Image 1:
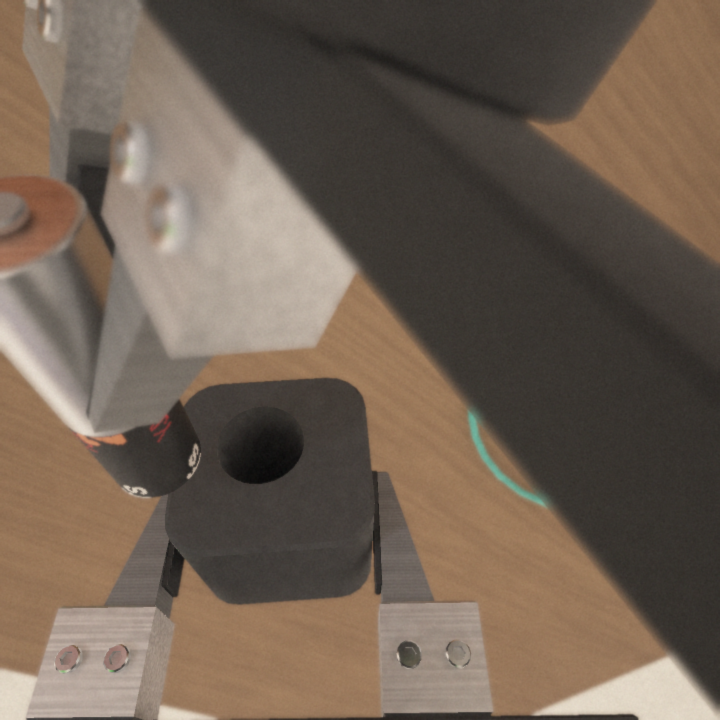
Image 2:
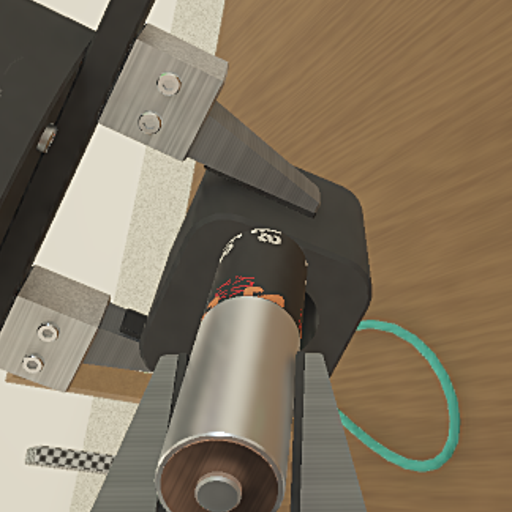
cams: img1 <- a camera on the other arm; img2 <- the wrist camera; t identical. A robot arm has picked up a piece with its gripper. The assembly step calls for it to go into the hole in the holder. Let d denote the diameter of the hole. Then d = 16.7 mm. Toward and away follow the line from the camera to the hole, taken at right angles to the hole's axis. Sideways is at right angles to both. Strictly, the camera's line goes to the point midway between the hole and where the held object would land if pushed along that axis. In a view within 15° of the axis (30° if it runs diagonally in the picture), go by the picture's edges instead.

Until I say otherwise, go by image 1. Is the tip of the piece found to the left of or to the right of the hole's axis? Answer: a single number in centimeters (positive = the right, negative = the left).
-1.69
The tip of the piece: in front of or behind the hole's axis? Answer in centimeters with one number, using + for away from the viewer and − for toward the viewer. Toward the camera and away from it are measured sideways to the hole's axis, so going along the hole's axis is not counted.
-0.03
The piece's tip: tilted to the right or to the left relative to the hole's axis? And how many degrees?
0 degrees
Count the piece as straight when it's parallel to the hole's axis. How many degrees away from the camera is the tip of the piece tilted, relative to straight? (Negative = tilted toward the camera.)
2°
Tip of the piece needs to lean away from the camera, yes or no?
No
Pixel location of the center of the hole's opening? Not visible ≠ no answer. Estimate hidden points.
(260, 443)
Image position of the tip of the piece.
(157, 457)
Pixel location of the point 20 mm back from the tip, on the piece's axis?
(116, 394)
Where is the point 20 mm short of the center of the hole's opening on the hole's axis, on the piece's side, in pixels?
(242, 384)
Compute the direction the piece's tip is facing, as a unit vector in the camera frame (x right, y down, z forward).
[-0.01, 0.57, 0.82]
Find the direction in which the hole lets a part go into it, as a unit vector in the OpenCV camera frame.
[0.01, 0.60, 0.80]
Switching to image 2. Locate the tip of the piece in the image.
(263, 267)
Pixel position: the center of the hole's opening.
(272, 319)
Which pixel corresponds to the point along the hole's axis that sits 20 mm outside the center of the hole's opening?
(266, 386)
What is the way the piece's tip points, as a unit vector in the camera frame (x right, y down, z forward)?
[0.00, -0.37, 0.93]
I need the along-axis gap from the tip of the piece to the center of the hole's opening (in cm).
1.12
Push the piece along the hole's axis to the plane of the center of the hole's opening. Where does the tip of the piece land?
(267, 236)
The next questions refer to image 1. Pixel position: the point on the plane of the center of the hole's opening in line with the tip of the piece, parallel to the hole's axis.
(176, 485)
